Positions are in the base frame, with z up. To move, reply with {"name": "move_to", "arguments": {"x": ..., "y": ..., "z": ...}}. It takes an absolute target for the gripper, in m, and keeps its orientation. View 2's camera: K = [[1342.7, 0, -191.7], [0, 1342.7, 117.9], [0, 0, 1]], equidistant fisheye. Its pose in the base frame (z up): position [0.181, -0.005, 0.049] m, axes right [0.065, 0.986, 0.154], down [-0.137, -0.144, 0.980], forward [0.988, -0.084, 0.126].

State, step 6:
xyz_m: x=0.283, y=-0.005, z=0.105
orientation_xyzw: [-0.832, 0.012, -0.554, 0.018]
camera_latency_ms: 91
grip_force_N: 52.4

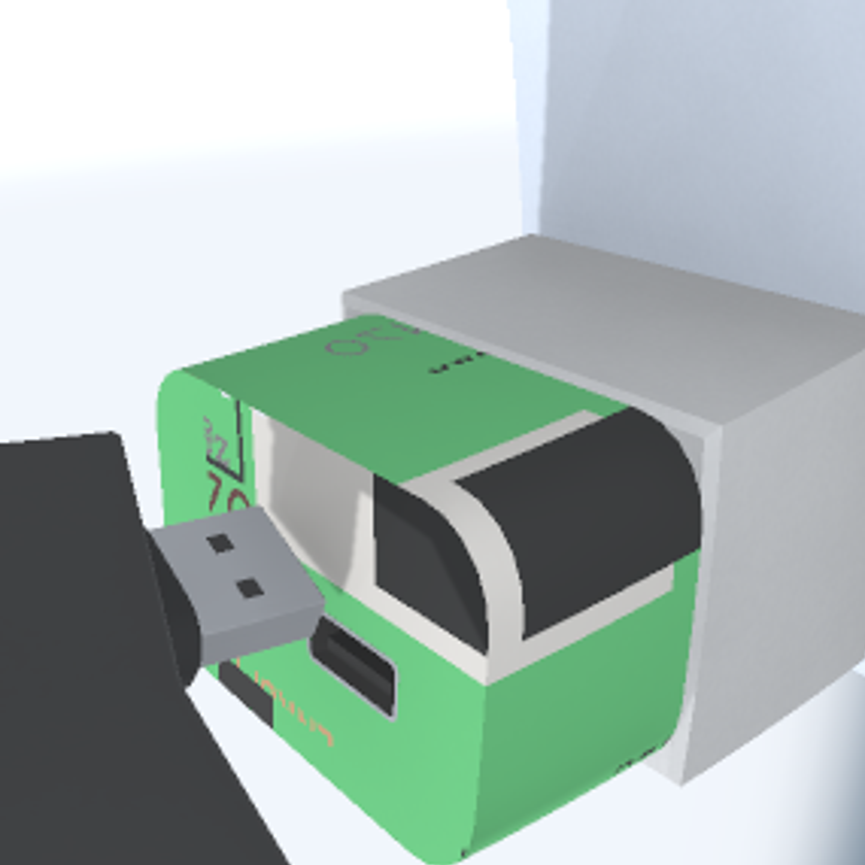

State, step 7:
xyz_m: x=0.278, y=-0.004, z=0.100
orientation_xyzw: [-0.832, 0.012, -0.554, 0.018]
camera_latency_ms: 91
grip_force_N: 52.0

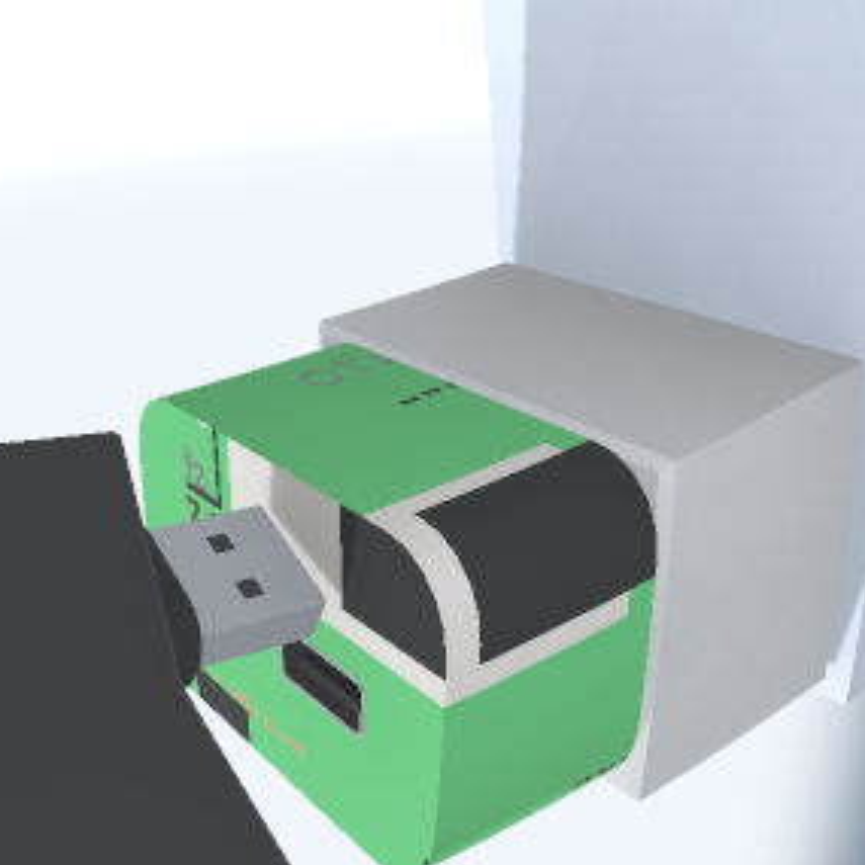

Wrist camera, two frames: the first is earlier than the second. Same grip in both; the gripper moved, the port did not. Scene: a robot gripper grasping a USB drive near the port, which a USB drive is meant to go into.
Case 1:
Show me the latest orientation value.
[-0.832, 0.012, -0.554, 0.018]

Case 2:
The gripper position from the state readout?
x=0.278, y=-0.004, z=0.100

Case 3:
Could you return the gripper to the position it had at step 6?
{"name": "move_to", "arguments": {"x": 0.283, "y": -0.005, "z": 0.105}}
